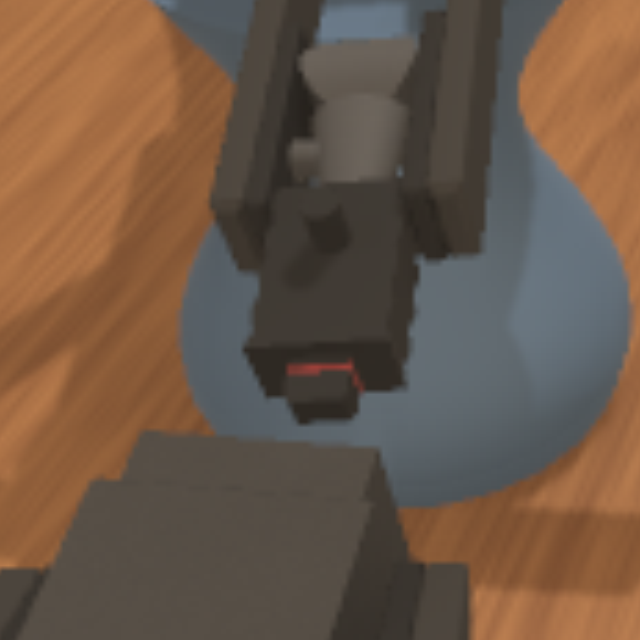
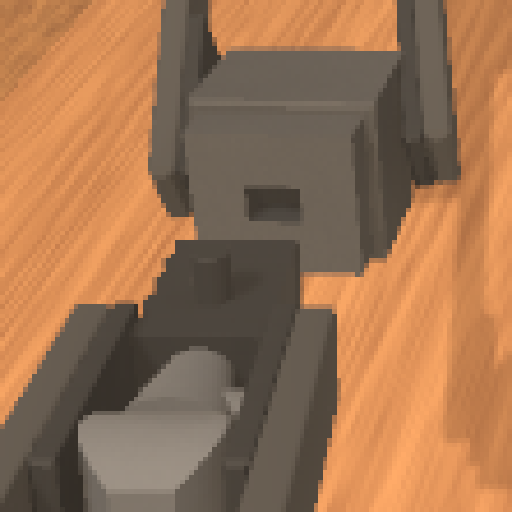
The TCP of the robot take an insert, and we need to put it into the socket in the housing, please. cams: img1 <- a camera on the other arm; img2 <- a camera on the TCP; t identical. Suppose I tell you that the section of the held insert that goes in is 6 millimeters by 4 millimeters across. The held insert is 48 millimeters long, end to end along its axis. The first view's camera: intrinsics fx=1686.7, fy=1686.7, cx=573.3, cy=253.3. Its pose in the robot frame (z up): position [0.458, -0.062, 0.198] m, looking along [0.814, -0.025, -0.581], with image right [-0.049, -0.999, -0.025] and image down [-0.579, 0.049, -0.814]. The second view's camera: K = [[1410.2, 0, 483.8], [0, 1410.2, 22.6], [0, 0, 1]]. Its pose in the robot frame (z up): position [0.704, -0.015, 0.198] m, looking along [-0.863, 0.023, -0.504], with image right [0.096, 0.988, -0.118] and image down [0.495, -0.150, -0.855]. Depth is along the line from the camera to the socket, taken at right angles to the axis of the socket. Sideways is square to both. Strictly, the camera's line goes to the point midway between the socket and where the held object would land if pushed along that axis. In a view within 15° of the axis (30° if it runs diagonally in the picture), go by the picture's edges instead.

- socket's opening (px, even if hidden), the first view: (283, 506)
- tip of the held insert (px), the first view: (319, 411)
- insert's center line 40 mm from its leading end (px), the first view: (367, 105)
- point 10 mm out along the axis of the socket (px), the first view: (315, 417)
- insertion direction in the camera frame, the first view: [-0.17, 0.71, -0.68]
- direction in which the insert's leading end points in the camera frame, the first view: [-0.03, 0.76, -0.65]
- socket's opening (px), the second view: (273, 205)
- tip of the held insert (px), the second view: (246, 253)
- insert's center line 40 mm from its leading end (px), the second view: (164, 459)
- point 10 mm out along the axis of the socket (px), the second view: (248, 246)
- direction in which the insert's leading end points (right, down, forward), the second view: [0.02, -0.29, 0.96]
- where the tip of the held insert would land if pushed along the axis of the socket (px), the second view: (274, 207)
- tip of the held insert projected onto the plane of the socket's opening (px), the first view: (284, 509)
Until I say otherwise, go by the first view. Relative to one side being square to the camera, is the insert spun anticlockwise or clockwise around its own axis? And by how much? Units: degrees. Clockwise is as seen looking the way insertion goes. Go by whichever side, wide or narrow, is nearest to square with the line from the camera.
Can't tell exactly from this view: somewhere between 30 degrees clockwise and 4 degrees anticlockwise. A closer look or another angle would help.
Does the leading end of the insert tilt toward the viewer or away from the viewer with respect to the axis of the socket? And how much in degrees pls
0 degrees
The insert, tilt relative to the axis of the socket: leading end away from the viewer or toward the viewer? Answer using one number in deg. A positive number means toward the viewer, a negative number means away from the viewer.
0
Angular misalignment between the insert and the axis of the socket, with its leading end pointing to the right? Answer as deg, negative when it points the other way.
+9
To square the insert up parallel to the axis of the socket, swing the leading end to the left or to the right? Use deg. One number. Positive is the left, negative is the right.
+9
